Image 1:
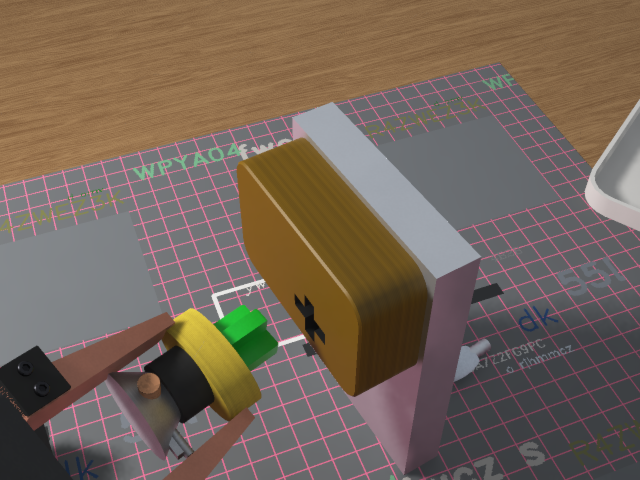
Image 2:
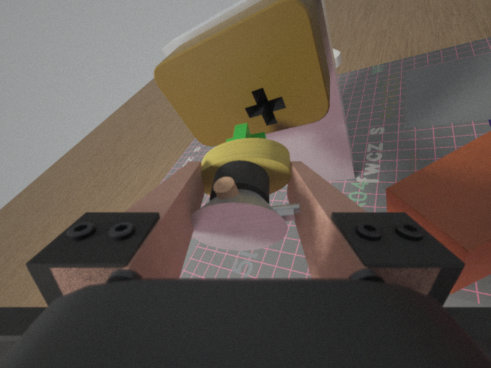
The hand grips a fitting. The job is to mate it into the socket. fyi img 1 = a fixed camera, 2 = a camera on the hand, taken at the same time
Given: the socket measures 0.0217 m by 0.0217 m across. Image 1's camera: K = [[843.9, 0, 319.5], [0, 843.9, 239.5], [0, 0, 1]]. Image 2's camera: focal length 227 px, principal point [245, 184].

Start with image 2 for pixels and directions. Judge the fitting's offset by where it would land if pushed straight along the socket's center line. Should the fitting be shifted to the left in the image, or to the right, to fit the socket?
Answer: It should be shifted to the right.

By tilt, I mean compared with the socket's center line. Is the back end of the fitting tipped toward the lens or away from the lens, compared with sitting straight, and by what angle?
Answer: Toward the lens, 6.2°

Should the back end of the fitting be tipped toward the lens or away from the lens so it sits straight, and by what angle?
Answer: Away from the lens, 6.2°

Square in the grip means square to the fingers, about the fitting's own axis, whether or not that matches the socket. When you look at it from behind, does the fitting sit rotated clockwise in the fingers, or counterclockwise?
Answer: counterclockwise

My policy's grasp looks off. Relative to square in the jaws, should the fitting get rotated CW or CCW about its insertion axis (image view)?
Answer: CW

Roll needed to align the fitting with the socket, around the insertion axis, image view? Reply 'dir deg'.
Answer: ccw 9.7

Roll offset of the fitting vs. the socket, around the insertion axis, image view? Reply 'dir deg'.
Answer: cw 9.7

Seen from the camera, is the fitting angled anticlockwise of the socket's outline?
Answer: No

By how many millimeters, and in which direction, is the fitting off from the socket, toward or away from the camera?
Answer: 12 mm away from the camera

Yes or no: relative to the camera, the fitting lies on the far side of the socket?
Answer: Yes

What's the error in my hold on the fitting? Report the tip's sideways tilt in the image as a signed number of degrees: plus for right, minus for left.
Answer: -8.0°

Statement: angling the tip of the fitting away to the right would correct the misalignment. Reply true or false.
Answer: true

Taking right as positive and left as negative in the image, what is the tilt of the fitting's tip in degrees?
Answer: -8.0°
